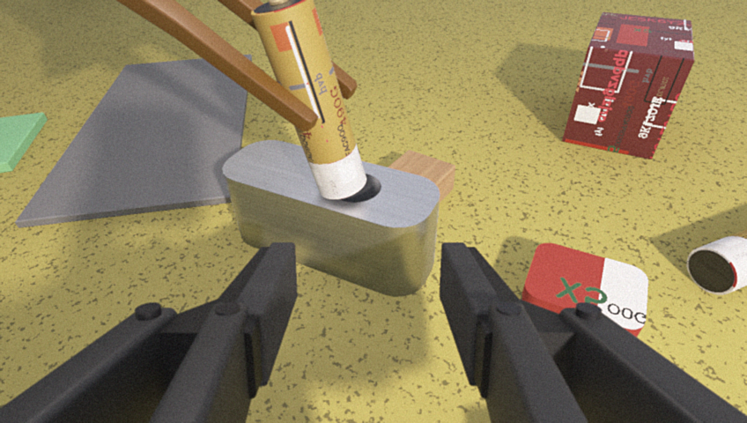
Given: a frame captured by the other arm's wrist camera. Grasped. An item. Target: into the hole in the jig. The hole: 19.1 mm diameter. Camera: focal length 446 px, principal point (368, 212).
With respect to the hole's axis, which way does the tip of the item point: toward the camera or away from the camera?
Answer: toward
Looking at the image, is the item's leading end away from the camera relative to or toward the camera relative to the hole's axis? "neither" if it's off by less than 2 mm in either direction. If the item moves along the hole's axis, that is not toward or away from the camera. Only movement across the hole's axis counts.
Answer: neither
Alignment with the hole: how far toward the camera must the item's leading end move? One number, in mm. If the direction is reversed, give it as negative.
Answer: -0.7
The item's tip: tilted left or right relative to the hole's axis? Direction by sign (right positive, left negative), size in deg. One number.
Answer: +12
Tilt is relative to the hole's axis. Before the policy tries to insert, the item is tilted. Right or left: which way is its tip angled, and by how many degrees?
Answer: Right, 12 degrees
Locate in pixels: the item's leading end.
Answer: (342, 184)
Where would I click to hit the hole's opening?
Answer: (356, 186)
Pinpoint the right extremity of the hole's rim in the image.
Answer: (381, 185)
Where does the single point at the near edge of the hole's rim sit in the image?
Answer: (357, 202)
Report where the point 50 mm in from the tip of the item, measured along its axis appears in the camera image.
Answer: (298, 53)
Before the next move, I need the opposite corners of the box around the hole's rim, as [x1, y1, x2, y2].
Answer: [331, 172, 381, 202]
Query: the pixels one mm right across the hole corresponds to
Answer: 2.6
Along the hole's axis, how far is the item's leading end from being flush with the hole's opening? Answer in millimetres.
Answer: 1.8 mm
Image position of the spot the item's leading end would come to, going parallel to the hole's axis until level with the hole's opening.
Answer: (343, 188)
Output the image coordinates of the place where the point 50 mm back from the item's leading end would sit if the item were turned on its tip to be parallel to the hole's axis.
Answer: (331, 50)
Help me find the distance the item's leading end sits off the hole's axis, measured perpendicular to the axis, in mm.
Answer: 4.9 mm
